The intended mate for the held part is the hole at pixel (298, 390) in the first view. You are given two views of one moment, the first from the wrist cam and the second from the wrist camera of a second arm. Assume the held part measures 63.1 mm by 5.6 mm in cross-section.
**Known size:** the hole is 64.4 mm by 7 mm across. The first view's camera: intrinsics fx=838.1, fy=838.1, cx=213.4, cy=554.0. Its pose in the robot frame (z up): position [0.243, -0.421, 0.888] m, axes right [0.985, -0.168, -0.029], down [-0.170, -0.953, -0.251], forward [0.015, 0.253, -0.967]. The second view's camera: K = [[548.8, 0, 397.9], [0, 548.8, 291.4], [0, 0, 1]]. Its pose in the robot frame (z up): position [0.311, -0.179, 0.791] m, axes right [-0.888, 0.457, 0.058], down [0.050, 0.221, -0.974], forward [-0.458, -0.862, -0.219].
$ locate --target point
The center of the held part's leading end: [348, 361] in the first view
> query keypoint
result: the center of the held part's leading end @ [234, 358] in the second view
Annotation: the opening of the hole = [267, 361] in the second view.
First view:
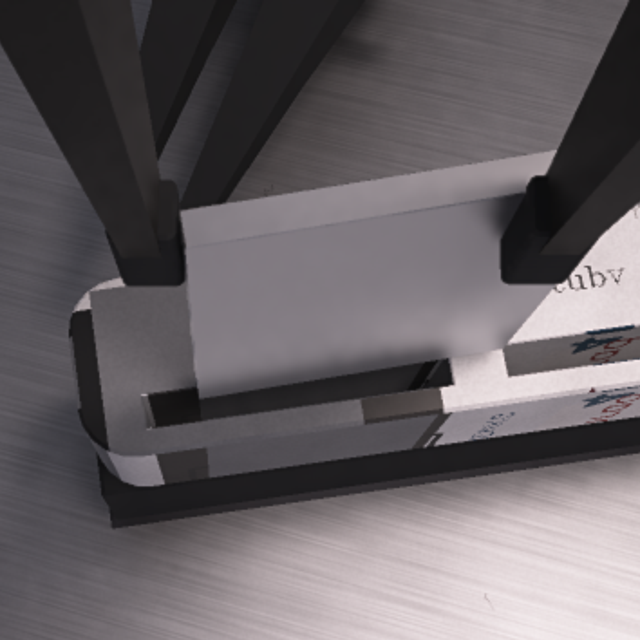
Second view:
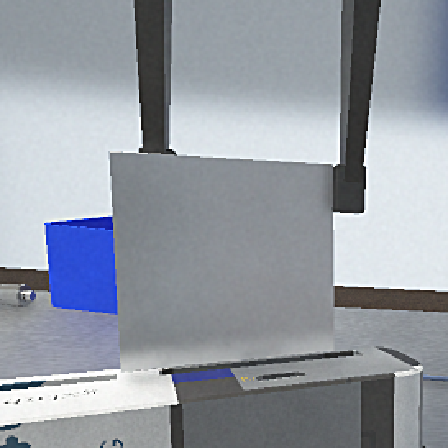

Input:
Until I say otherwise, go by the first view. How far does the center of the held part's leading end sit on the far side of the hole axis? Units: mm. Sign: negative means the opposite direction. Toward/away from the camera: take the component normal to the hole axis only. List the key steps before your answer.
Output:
The first view: leading end at [348, 361], hole at [298, 390]
The second view: leading end at [234, 358], hole at [267, 361]
Let g be the gap along the axis, d the offset away from the first view's camera, and s the offset to the right in the first view
s ≈ 8.1 mm
In the first view it looks 7.9 mm out along the axis: 0.34 g + 0.94 d - 0.06 s = 7.9
In the second view it looks 1.2 mm out along the axis: 0.97 g - 0.24 d + 0.06 s = 1.2
Solving: g = 2.7 mm, d = 7.9 mm
Answer: 7.9
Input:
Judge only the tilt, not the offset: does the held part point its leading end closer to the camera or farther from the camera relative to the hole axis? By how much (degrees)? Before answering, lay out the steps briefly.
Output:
Leading end at [348, 361]
50 mm back along its center line: [397, 233]
If it were straight, that would be at [397, 233]
The difference has a component of 0.0 px farther from the camera
At about 6.36 px/mm, that's 0.0 / 6.36 = 0.0 mm
Its rear end leans asin(0.0 / 50) = 0° that way
Answer: 0°
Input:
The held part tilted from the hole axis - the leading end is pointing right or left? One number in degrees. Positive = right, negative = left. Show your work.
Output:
Leading end at [348, 361]
50 mm back along its center line: [397, 233]
If it were straight, that would be at [397, 233]
The difference has a component of 0.0 px right
At about 6.85 px/mm, that's 0.0 / 6.85 = 0.0 mm
Its rear end leans asin(0.0 / 50) = 0° that way
Answer: 0
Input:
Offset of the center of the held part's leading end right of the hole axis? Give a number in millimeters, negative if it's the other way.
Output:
8.1
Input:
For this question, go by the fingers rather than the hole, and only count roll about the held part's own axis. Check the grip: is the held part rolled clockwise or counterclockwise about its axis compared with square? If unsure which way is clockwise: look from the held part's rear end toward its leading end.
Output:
counterclockwise
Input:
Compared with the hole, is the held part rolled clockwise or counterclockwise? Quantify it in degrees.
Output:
1° counterclockwise
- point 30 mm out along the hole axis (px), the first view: [313, 330]
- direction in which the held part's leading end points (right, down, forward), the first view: [0.01, 0.15, 0.99]
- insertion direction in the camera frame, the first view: [0.01, 0.15, 0.99]
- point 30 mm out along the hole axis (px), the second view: [265, 269]
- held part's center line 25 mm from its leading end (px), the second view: [232, 278]
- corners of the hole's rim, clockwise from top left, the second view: [158, 369], [355, 350], [363, 354], [159, 374]
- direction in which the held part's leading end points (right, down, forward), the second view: [-0.01, 0.99, 0.12]
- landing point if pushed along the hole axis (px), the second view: [234, 367]
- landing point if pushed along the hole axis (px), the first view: [346, 366]
